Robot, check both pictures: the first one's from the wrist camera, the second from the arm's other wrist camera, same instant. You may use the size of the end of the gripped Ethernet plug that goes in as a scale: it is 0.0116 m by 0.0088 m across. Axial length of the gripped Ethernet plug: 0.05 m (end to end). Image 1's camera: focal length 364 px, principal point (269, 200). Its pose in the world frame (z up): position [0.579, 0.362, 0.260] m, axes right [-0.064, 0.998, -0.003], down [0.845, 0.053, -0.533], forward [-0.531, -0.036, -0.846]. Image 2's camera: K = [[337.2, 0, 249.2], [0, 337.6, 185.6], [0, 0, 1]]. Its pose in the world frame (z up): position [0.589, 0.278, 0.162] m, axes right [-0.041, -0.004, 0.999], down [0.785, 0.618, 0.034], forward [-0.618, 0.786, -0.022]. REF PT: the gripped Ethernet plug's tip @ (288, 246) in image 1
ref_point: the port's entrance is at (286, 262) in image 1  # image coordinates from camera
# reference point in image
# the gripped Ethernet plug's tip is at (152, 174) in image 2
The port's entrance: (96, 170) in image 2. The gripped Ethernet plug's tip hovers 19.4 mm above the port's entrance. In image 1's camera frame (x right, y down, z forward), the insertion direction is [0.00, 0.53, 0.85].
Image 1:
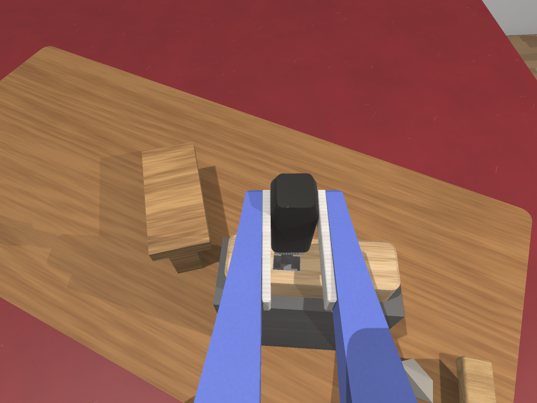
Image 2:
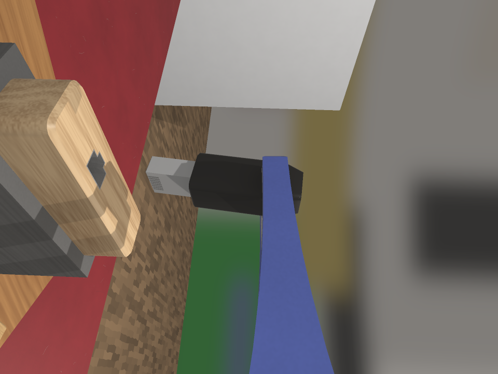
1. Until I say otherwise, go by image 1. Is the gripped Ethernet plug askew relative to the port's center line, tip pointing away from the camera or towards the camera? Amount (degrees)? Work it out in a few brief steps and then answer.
If it were straight, the gripped Ethernet plug would be seen about 25° from end-on
It's seen about 19° from end-on
Its back end leans 25 - 19 = 6° towards the camera, so its tip points away from the camera
Final answer: Away, 6 degrees

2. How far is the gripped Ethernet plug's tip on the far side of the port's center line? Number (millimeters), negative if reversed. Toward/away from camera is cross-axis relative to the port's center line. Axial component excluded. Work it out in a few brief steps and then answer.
Image 1: tip at (288, 246), port at (286, 262)
Image 2: tip at (152, 174), port at (96, 170)
Let g be the gap along the axis, d the offset away from image 1's camera, and s the offset to the right in image 1
s ≈ 0.1 mm
In image 1 it looks 6.4 mm out along the axis: 0.38 g + 0.92 d = 6.4
In image 2 it looks 17.2 mm out along the axis: 0.9 g + 0.3 d + 0.32 s = 17.2
Solving: g = 19.4 mm, d = -1.1 mm
Final answer: -1.1
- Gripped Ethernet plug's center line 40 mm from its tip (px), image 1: (293, 204)
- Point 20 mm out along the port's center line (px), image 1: (288, 243)
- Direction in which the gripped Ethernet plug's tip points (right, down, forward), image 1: [0.01, 0.43, 0.90]
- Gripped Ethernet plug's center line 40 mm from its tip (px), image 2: (270, 189)
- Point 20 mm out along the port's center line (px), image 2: (155, 171)
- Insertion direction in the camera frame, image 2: [-1.00, -0.03, 0.02]
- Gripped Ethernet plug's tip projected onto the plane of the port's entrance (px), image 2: (95, 172)
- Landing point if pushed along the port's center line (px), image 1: (286, 265)

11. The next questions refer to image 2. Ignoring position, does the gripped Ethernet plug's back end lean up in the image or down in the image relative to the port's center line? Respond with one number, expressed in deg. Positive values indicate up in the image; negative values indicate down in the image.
-5

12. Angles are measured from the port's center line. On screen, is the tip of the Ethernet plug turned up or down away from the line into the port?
up

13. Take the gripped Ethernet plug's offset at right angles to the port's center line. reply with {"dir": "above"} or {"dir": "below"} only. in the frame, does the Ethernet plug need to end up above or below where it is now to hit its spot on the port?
{"dir": "above"}

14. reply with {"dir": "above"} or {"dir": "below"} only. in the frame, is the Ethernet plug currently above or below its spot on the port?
{"dir": "below"}
